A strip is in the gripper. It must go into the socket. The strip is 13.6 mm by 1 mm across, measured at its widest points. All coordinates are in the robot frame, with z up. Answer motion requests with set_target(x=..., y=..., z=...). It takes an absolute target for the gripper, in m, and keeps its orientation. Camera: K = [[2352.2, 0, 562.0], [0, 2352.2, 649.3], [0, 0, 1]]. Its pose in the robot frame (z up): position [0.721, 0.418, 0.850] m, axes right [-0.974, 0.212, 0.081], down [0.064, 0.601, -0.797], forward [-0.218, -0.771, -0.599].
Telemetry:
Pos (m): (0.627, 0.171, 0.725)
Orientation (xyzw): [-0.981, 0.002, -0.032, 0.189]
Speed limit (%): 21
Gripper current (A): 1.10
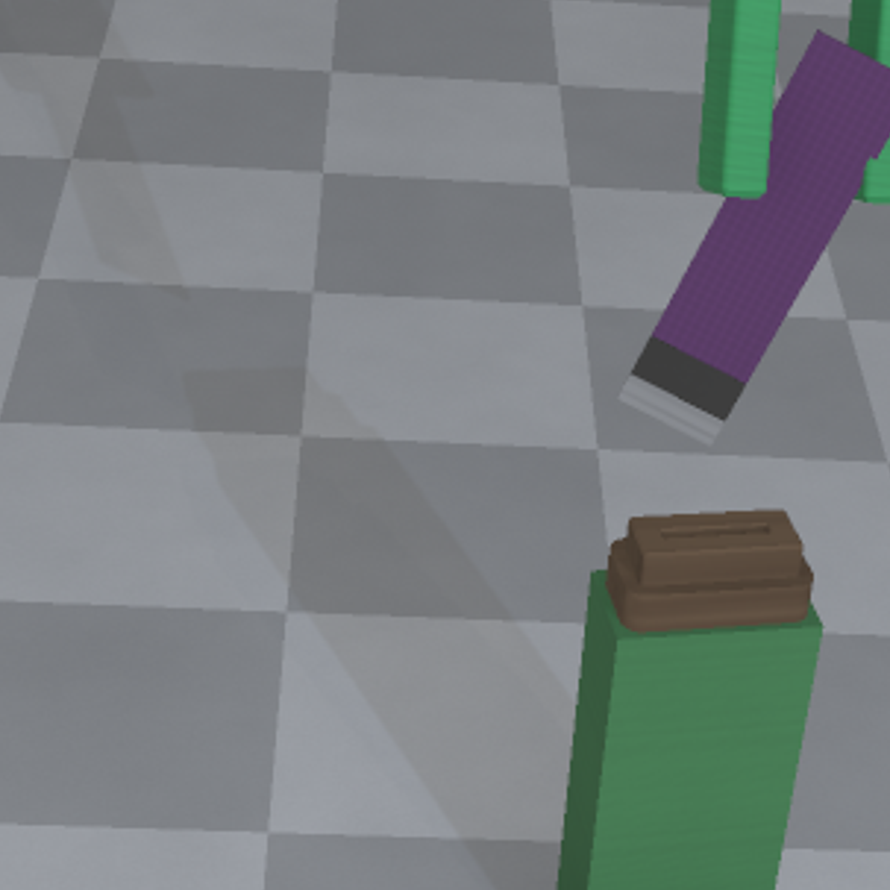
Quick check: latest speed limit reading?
21%
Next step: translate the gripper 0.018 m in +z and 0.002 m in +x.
set_target(x=0.629, y=0.171, z=0.743)
